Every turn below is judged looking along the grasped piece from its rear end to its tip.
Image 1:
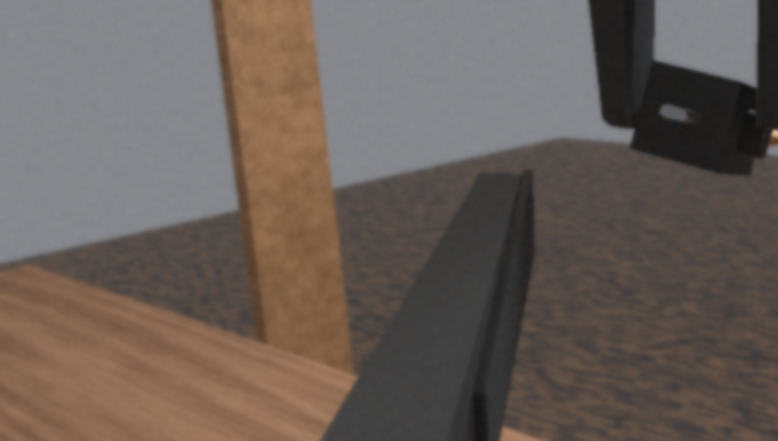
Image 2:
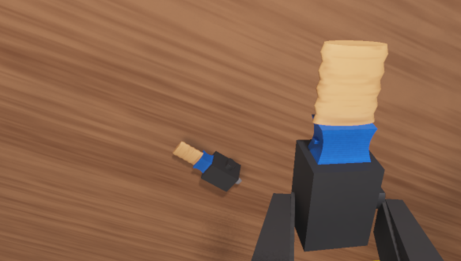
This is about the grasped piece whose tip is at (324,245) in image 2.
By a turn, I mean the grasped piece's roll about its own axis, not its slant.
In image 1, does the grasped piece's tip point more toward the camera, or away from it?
toward
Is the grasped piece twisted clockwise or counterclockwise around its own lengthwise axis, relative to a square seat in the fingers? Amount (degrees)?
14 degrees counterclockwise
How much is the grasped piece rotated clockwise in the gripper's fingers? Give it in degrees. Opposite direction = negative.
-14
